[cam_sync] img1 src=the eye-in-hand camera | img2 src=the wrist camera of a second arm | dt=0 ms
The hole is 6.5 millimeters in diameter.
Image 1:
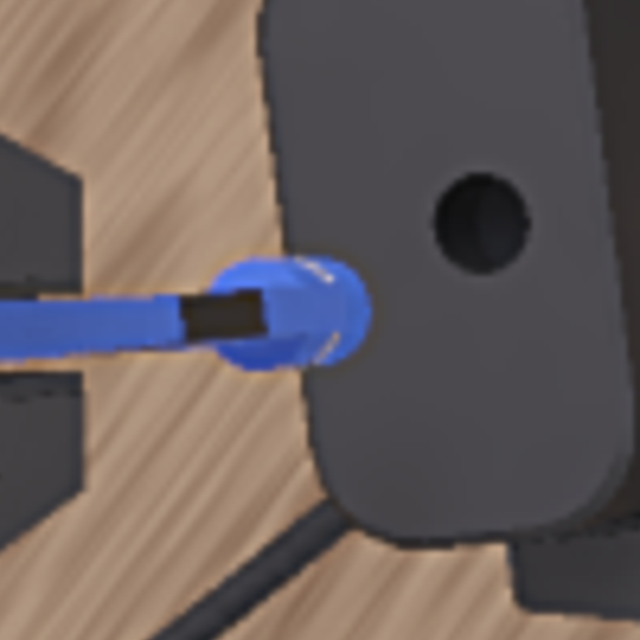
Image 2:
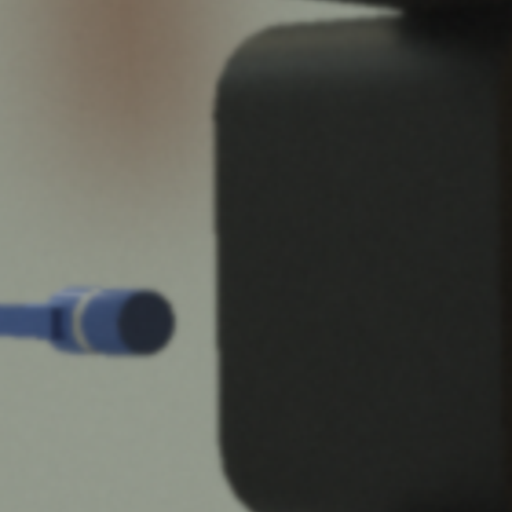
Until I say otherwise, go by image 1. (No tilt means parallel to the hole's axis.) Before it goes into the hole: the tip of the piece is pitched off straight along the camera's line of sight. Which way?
Away from the lens

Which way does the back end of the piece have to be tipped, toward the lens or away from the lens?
Away from the lens

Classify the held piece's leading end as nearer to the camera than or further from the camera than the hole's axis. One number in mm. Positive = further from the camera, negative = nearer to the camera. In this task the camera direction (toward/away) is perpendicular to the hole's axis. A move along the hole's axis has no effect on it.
1.1

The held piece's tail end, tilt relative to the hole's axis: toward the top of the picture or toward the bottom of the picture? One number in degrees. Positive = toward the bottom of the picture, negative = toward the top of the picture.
0
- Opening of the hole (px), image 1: (481, 223)
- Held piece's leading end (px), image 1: (320, 311)
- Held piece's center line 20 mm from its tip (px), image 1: (196, 320)
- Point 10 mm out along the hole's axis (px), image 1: (424, 224)
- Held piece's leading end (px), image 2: (146, 323)
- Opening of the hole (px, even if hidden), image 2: (301, 274)
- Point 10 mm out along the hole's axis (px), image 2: (229, 272)
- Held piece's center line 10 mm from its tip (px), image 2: (78, 320)
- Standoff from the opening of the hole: 24.7 mm
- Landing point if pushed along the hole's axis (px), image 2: (317, 330)
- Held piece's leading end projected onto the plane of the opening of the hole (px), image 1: (469, 299)

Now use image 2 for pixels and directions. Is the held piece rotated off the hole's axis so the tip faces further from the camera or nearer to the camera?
Further

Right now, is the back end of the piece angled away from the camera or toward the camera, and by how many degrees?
Toward the camera, 4 degrees
